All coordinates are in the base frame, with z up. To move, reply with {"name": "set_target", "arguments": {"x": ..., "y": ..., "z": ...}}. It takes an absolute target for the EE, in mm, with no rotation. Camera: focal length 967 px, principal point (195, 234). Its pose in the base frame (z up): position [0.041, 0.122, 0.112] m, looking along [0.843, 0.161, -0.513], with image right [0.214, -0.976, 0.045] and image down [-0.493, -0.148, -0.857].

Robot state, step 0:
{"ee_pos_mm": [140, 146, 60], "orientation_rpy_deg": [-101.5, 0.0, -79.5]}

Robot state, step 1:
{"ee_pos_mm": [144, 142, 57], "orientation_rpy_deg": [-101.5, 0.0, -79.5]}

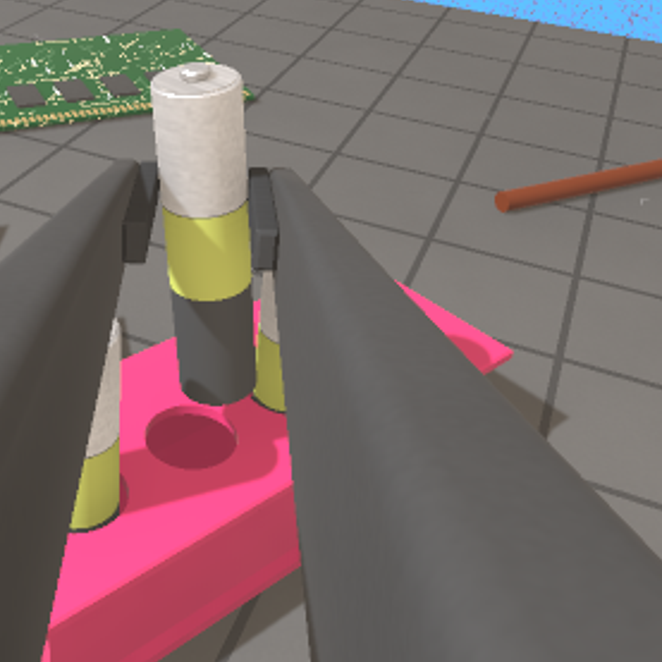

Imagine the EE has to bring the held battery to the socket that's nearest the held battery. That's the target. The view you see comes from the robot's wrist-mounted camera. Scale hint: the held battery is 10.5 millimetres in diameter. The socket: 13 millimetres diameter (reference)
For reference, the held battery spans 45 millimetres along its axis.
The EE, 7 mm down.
{"name": "set_target", "arguments": {"x": 144, "y": 142, "z": 50}}
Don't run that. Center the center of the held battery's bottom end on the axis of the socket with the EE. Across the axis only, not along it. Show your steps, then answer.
Now at [144, 142, 57]
Move by [-3, 3, 0]
x: 144 - 3 = 141
y: 142 + 3 = 145
z: 57 + 0 = 57
Answer: {"name": "set_target", "arguments": {"x": 141, "y": 145, "z": 57}}
